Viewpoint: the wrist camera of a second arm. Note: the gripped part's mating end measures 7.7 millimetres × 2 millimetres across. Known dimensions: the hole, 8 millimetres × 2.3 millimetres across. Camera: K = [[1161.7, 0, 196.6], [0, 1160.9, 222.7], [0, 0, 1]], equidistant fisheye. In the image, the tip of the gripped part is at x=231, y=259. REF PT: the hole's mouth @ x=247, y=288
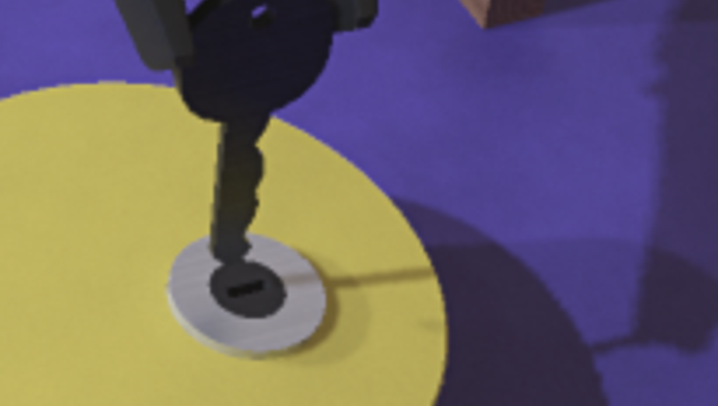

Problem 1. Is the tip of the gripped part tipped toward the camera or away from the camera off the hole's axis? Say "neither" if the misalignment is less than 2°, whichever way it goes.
Away
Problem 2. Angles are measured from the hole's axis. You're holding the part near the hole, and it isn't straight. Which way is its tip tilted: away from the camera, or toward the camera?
away
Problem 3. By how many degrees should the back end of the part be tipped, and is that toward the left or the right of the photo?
5°, toward the right.
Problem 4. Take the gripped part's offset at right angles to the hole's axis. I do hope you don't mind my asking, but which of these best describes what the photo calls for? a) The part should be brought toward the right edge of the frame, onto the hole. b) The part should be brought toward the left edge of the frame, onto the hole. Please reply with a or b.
a
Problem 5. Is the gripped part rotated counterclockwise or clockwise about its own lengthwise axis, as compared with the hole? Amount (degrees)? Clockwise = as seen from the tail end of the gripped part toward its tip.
Clockwise, 2°
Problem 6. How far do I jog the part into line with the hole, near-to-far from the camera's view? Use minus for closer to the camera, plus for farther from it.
+1.3 mm
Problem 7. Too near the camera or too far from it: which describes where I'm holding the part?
Too near the camera.
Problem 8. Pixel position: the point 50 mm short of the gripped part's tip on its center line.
x=256, y=26
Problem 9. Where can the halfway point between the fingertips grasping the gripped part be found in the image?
x=262, y=49
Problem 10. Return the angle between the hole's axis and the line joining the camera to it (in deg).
44°
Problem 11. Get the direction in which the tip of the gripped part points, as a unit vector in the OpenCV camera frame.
[-0.05, 0.67, 0.74]
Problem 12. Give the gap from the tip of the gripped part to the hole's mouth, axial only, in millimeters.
7.1 mm
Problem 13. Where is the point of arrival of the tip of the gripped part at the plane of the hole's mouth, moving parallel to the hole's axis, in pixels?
x=223, y=287
